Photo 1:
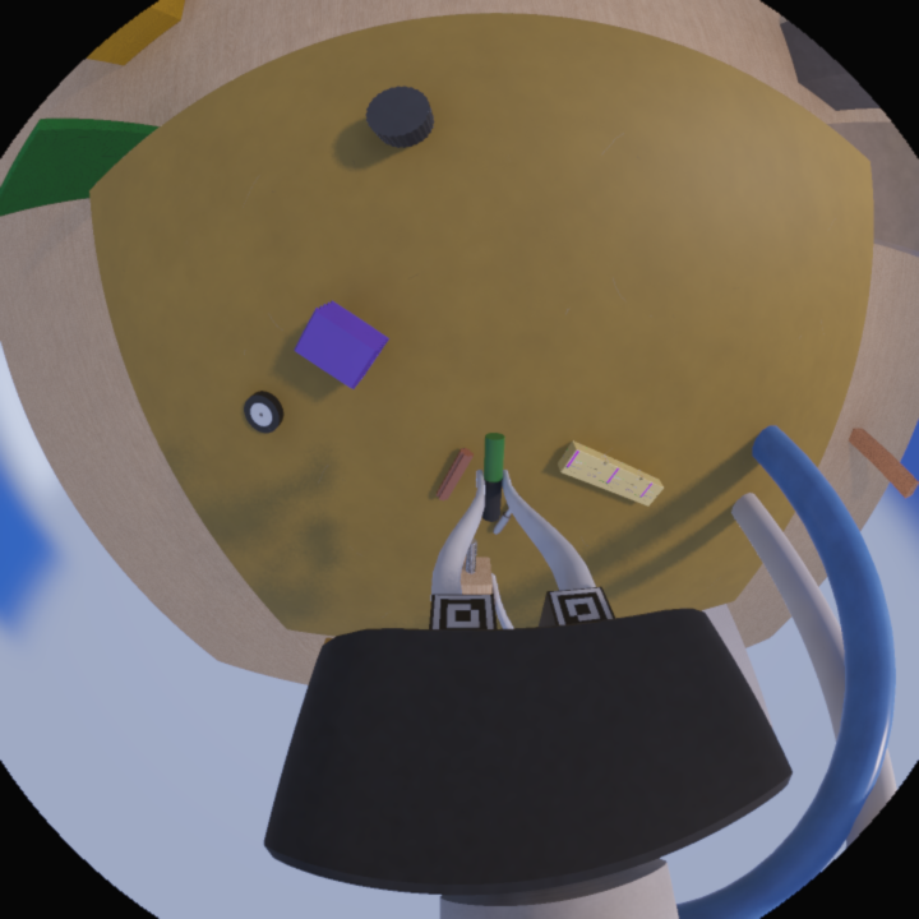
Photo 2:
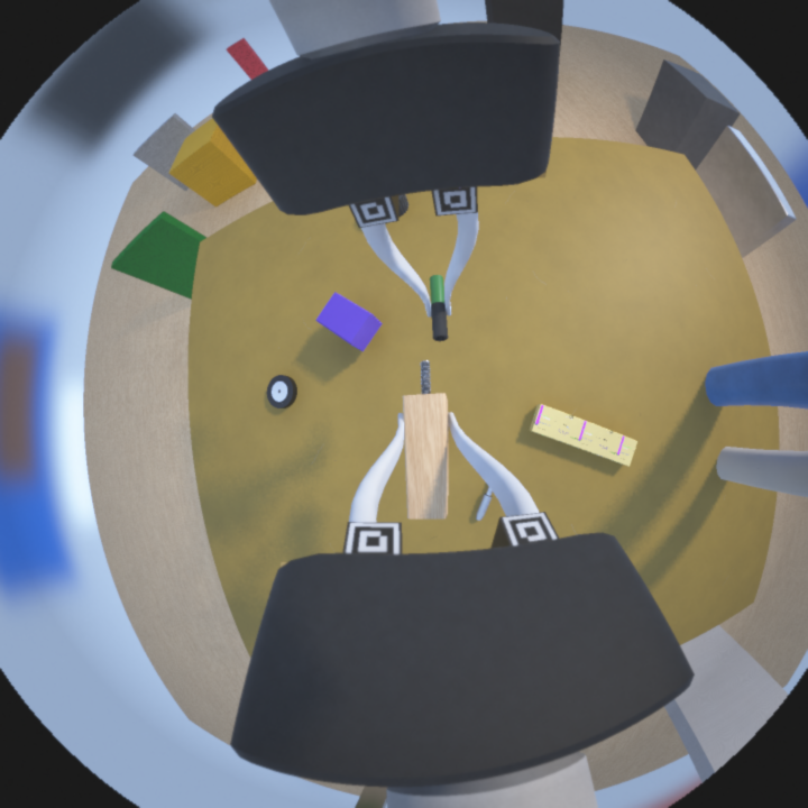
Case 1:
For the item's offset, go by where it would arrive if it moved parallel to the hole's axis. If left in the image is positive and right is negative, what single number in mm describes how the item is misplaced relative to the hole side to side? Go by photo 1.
+9.9 mm

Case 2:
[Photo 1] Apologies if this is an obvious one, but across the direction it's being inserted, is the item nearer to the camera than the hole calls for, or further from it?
nearer
